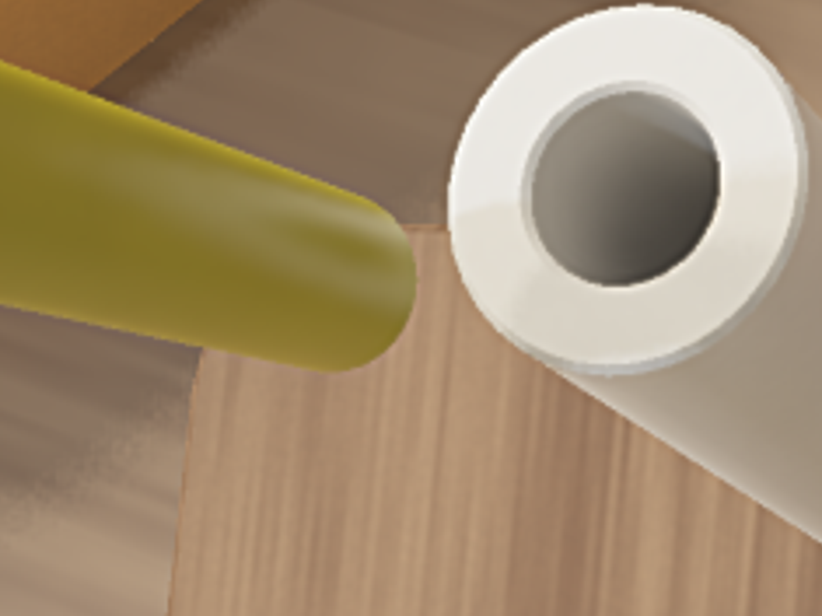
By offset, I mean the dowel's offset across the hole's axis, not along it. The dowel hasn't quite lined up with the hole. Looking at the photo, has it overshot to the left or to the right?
It has overshot to the left.
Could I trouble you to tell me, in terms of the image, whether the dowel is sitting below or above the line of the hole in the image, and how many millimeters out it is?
Below, 5.7 mm
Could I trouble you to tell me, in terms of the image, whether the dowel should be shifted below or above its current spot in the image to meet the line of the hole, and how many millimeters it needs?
Above, 5.7 mm
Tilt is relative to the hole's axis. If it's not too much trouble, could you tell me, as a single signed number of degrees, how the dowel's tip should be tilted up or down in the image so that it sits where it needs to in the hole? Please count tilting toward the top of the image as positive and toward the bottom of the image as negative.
-9°
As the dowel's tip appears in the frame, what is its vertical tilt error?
Tip tilted up
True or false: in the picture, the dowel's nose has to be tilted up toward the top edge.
False
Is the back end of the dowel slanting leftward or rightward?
It slants rightward.
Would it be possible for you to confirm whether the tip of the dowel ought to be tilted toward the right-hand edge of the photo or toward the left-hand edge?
It ought to be tilted toward the right-hand edge.
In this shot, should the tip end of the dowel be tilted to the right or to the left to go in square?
It should be tilted to the right.
